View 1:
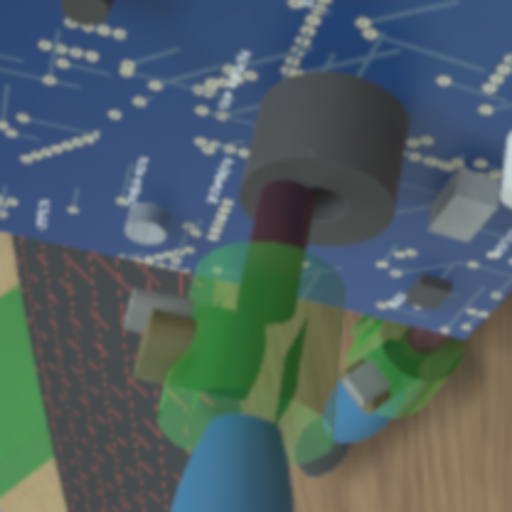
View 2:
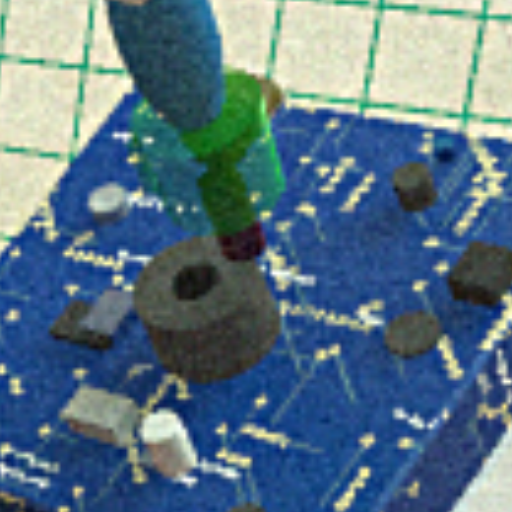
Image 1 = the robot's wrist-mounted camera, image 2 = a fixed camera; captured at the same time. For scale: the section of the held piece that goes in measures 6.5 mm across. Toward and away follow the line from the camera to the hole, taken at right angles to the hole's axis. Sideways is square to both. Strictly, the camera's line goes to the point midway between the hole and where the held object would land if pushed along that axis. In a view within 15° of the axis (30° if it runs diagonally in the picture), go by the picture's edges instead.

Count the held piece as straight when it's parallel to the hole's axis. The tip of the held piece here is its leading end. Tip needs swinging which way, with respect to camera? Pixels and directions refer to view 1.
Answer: Toward the camera.

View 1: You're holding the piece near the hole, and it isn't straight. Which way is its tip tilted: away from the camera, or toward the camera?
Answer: away

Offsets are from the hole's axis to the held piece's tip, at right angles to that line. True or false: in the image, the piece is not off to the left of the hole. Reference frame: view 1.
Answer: False

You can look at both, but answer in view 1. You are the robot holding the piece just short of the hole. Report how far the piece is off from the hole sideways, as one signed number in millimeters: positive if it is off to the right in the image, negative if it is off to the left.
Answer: -3.6 mm

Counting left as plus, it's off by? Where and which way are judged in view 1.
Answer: 3.6 mm

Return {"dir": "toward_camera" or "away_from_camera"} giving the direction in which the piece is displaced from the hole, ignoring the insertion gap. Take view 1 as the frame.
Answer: {"dir": "toward_camera"}

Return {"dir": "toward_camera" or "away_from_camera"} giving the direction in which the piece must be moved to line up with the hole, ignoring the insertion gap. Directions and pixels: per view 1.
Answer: {"dir": "away_from_camera"}
